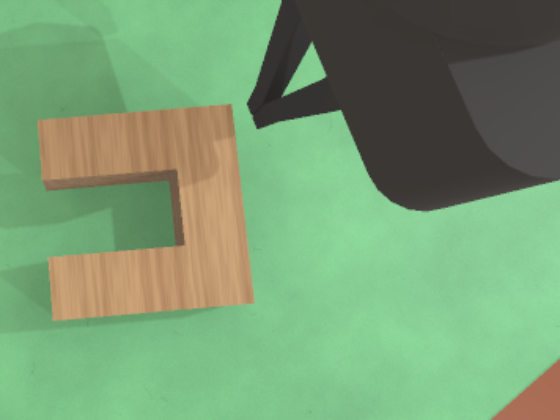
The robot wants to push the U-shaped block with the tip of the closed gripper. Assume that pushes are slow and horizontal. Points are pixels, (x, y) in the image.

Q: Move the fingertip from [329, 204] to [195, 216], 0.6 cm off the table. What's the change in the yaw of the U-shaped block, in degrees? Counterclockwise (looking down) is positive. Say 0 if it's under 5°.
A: 0
